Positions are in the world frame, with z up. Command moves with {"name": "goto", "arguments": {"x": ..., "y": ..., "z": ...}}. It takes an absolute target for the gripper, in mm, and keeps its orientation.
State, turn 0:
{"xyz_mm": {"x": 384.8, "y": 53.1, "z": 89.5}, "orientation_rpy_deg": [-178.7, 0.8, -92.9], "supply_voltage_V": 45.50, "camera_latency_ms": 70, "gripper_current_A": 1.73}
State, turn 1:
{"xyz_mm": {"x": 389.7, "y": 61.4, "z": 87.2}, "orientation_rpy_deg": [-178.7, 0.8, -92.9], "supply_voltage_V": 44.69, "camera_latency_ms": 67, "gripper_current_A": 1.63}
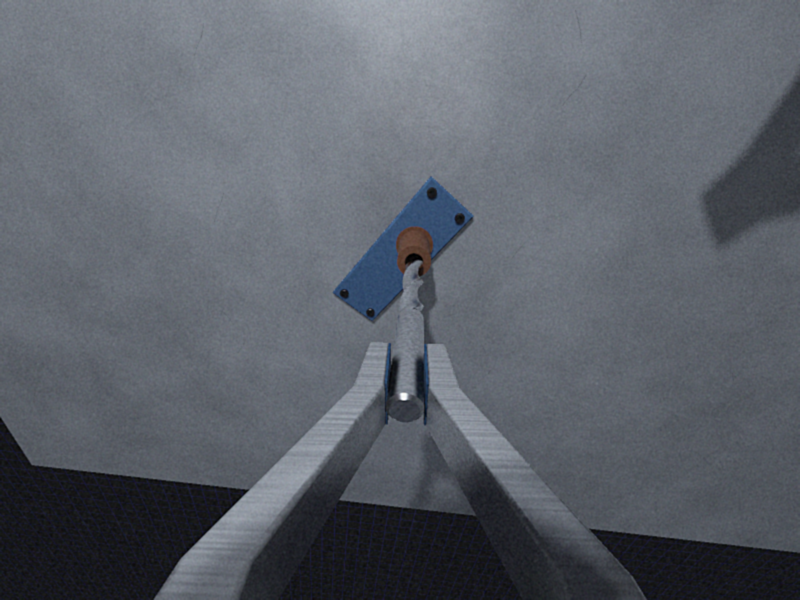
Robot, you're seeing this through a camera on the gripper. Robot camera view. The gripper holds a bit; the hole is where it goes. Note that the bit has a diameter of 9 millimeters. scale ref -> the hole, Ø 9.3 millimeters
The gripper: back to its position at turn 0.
{"name": "goto", "arguments": {"x": 384.8, "y": 53.1, "z": 89.5}}
